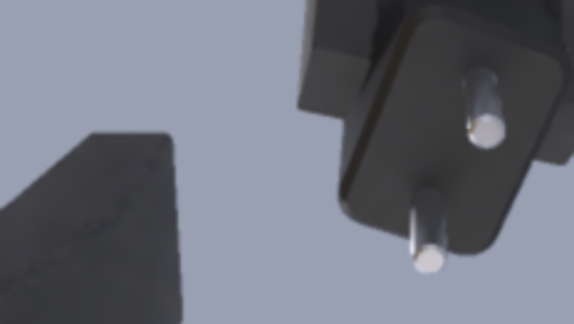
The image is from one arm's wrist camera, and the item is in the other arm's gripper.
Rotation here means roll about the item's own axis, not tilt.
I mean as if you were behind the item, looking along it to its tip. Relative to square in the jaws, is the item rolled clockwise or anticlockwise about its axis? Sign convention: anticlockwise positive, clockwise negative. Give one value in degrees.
7
